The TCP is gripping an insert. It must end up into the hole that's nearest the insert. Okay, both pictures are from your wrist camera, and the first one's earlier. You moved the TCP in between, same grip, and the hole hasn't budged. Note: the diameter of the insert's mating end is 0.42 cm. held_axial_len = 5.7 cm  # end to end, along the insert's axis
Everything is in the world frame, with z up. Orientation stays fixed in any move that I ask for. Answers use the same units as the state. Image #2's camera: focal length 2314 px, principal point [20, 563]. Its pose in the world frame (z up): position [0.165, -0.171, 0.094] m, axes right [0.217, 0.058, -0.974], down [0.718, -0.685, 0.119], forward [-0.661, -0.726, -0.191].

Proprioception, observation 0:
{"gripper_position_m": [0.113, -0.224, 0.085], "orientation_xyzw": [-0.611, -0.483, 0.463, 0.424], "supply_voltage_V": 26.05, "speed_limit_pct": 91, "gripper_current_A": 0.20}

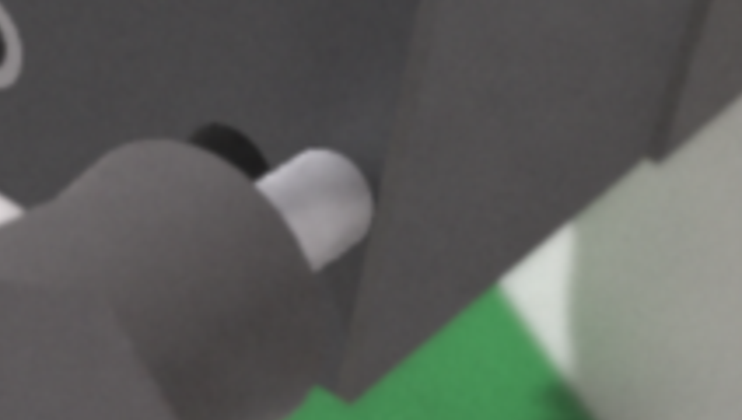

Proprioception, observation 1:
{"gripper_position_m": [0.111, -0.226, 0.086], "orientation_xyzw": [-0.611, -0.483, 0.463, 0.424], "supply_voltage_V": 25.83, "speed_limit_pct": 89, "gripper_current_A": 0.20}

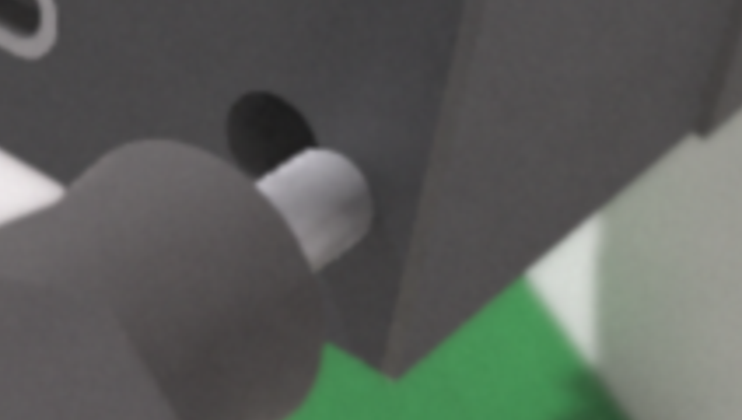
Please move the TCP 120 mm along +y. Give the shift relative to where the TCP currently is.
[0.000, 0.120, 0.000]
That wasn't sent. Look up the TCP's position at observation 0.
[0.113, -0.224, 0.085]
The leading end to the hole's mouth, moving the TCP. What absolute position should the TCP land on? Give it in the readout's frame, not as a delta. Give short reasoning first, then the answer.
Now at [0.111, -0.226, 0.086]
Move by [-0.003, 0.001, 0.002]
x: 0.111 - 0.003 = 0.108
y: -0.226 + 0.001 = -0.225
z: 0.086 + 0.002 = 0.088
Final answer: [0.108, -0.225, 0.088]
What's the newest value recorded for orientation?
[-0.611, -0.483, 0.463, 0.424]
